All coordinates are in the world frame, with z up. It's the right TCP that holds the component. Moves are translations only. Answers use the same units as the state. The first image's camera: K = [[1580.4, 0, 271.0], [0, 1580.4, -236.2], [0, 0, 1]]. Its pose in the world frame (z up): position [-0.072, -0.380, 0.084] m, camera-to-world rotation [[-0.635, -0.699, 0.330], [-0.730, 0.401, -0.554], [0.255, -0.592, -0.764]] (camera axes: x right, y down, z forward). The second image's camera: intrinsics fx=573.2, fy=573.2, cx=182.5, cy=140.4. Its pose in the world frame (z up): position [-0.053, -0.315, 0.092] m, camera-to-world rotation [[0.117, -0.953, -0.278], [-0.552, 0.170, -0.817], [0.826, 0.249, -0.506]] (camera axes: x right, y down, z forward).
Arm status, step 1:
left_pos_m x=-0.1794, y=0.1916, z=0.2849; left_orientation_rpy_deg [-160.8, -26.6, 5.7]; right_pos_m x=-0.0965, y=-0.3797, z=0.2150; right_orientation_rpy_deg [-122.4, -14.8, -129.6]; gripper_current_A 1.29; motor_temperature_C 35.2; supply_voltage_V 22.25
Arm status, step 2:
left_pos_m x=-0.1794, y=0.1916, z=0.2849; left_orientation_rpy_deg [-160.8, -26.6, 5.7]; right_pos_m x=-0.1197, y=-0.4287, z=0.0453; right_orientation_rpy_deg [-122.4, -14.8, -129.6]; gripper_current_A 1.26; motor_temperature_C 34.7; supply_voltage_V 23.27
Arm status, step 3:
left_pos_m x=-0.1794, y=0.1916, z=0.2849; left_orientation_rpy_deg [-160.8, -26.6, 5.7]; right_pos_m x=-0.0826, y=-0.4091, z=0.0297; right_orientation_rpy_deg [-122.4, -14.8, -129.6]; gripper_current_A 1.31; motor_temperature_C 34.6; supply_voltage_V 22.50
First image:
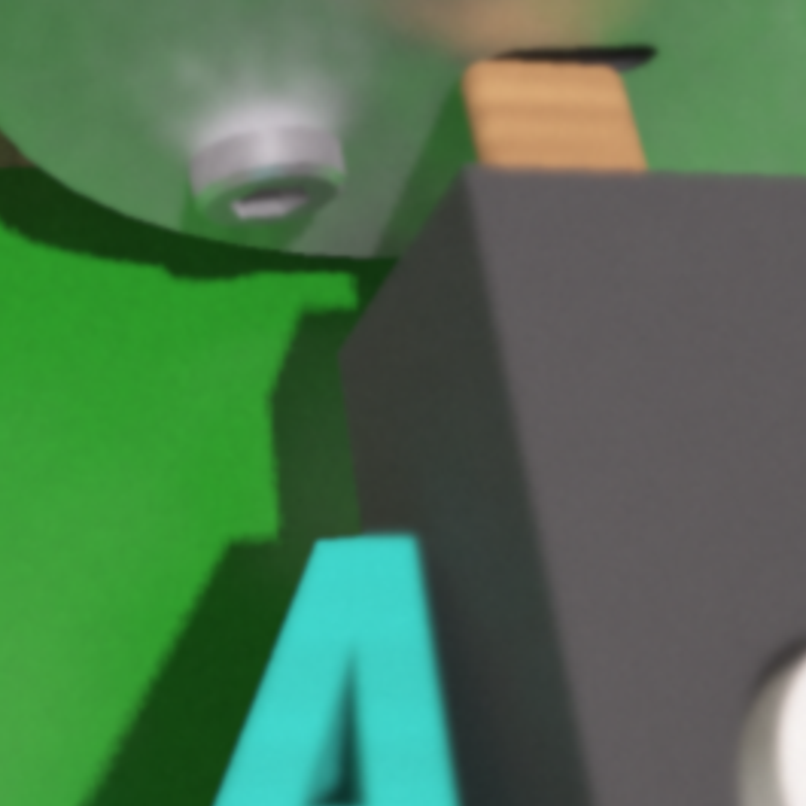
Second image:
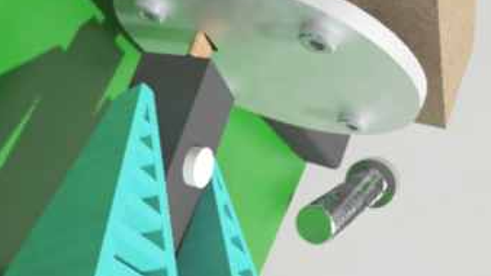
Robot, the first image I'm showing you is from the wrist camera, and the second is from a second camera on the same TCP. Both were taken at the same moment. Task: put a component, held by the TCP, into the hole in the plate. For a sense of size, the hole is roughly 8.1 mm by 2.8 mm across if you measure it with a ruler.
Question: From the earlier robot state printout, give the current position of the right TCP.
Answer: x=-0.0826, y=-0.4091, z=0.0297

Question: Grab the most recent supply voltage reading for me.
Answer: 22.50 V

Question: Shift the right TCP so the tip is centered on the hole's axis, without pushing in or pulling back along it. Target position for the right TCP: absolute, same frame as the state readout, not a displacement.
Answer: x=-0.0834, y=-0.4104, z=0.0297
